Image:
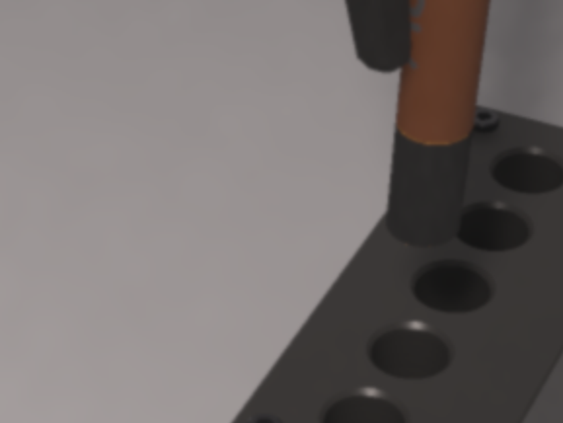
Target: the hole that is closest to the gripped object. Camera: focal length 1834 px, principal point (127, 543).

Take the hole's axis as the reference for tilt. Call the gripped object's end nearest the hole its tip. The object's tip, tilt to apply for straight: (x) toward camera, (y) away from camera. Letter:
x
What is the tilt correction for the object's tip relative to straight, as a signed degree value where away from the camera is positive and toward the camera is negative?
-2°
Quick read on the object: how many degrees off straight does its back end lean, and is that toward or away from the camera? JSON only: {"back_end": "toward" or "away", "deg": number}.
{"back_end": "toward", "deg": 2}
